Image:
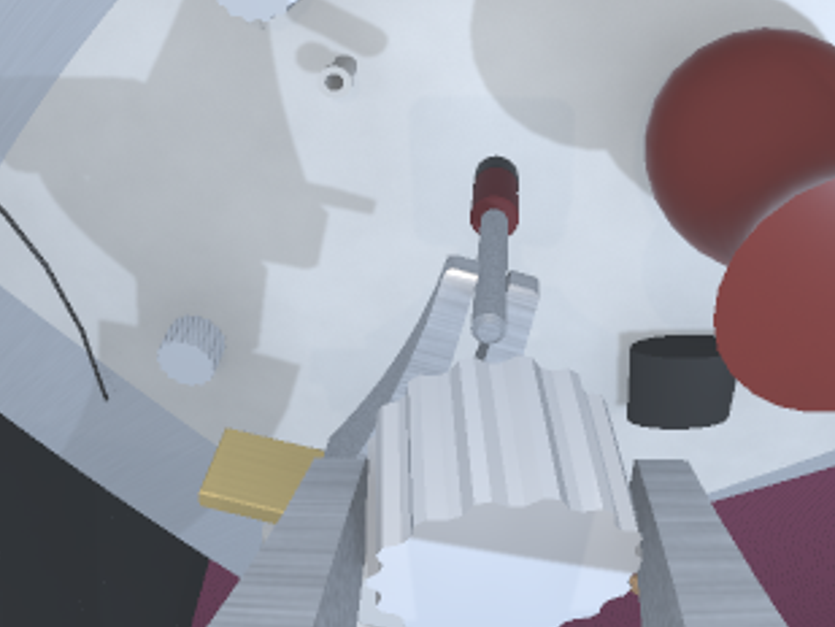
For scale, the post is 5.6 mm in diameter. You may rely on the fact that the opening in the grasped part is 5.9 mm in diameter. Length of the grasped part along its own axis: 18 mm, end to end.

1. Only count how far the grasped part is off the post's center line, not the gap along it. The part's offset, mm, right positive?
1 mm
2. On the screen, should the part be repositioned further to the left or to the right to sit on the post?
It should be repositioned further to the left.
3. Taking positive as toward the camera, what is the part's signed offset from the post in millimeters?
+4 mm
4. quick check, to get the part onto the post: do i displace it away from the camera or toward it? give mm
away from the camera, 4 mm
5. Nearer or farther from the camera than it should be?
nearer
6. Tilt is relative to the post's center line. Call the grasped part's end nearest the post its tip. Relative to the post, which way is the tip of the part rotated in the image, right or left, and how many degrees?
Left, 7.7 degrees
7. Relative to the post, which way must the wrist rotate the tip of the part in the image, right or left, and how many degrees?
Right, 7.7 degrees
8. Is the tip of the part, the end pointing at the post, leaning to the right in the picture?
No
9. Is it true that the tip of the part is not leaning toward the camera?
No
